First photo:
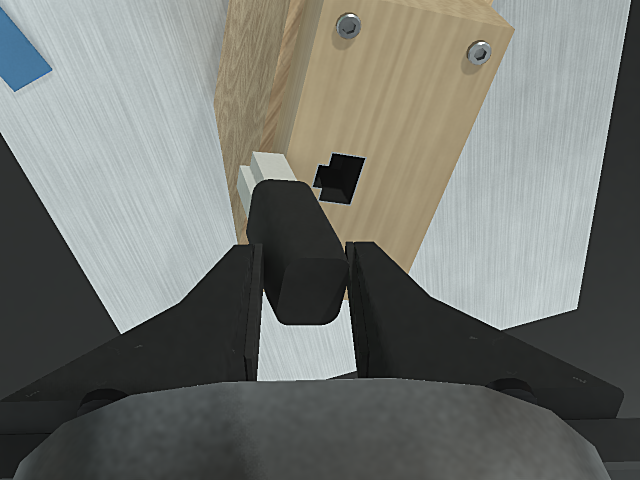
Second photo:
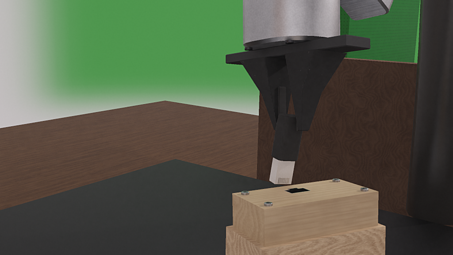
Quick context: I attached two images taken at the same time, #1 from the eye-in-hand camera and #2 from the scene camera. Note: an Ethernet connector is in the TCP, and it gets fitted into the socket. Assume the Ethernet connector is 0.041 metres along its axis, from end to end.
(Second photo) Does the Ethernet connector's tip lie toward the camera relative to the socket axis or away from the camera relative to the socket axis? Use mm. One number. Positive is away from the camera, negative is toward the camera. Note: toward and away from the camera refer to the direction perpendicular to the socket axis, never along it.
14.0

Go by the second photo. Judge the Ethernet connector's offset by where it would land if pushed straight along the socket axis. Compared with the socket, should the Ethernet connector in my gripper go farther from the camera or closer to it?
It should go closer to the camera.

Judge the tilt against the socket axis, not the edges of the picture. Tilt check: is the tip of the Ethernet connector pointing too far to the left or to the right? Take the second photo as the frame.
left

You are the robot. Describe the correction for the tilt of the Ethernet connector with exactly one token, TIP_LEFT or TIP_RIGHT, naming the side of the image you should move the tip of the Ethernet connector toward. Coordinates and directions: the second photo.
TIP_RIGHT

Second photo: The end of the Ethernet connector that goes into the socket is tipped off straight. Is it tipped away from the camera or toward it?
away

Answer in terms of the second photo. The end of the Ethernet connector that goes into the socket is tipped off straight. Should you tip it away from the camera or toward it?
toward

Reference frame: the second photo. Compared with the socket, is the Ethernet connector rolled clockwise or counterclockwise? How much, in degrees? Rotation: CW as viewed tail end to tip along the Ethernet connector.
counterclockwise, 1°
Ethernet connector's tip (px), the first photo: (263, 177)
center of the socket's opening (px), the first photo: (341, 179)
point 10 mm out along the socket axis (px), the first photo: (348, 205)
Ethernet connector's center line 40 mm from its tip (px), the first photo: (310, 287)
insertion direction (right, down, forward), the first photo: [-0.11, -0.62, 0.77]
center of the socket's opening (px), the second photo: (297, 190)
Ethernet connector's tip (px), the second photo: (280, 182)
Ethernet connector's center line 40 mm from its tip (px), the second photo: (291, 118)
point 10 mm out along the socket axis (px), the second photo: (297, 173)
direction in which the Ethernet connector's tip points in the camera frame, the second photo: [-0.15, 0.97, 0.18]
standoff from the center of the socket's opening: 1.5 mm
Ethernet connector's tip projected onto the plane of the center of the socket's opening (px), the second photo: (280, 184)
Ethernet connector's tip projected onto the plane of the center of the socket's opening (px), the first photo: (263, 173)

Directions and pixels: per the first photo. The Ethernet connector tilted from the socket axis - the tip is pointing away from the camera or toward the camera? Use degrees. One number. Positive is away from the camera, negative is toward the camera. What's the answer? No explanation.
4

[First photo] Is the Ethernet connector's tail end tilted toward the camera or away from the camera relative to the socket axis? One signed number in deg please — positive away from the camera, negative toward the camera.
-4
